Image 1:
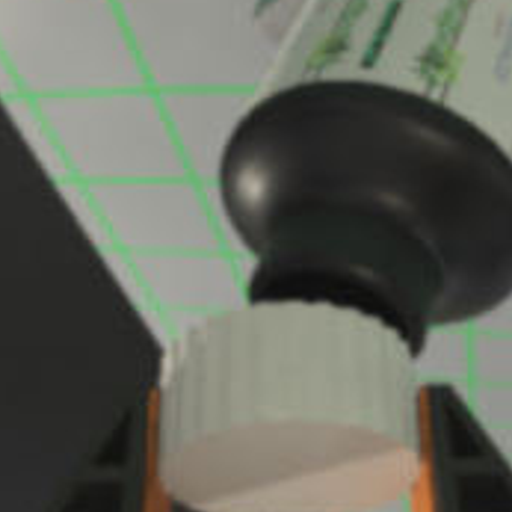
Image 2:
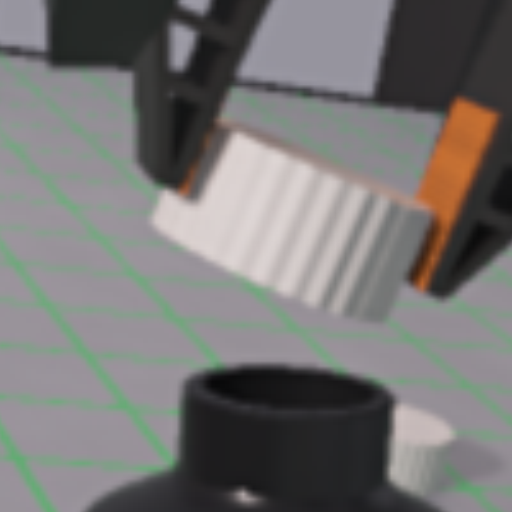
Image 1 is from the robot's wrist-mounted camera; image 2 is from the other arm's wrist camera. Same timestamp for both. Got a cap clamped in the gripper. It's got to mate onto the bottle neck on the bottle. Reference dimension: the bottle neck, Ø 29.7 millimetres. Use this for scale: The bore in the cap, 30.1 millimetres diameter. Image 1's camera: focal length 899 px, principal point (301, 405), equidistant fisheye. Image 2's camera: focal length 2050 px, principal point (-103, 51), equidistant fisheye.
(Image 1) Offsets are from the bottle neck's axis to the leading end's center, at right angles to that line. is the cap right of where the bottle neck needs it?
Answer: no
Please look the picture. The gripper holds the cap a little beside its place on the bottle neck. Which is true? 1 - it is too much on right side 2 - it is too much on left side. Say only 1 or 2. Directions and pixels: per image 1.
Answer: 2
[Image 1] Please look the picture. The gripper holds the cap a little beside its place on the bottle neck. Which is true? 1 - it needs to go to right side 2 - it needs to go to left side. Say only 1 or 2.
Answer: 1
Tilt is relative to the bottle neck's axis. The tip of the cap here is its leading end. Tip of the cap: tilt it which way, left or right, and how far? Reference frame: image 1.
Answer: 20° to the right
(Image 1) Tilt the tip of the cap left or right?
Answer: Right
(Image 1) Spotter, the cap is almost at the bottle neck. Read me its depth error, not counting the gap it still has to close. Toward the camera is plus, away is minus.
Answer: +6.3 mm
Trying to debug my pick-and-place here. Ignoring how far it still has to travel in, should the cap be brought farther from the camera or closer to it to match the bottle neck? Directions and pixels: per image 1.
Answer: Farther
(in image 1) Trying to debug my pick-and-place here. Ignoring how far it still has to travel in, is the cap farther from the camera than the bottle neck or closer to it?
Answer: Closer
